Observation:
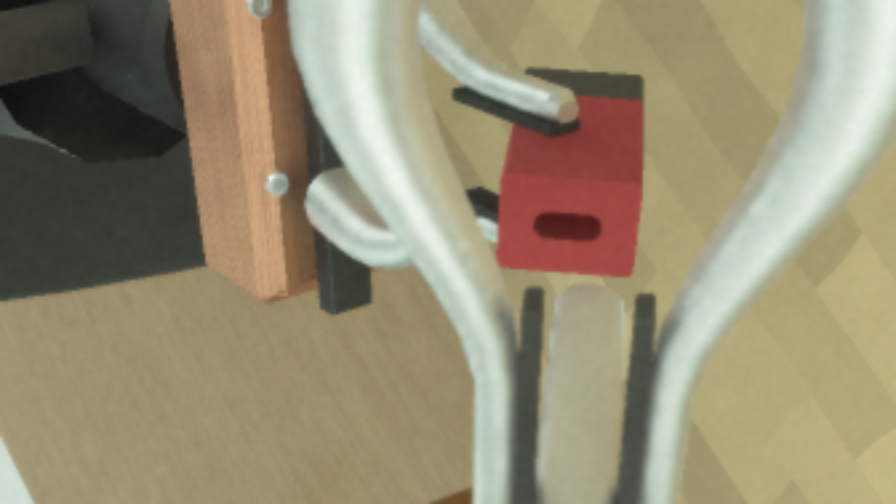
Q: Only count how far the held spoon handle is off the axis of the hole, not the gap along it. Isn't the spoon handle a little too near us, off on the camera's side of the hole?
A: Yes
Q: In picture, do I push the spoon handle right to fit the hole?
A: No
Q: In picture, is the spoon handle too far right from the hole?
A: Yes
